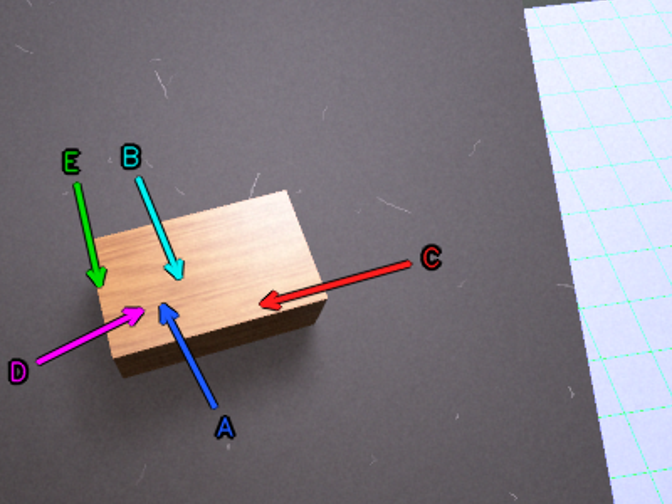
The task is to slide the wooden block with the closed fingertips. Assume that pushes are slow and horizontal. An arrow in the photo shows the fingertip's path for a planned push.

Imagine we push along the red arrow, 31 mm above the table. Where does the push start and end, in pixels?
From (408, 263) to (263, 303)

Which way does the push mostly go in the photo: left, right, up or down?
left

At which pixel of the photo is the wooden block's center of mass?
(204, 284)

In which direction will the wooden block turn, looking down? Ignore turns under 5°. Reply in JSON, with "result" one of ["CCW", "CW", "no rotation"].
{"result": "CW"}
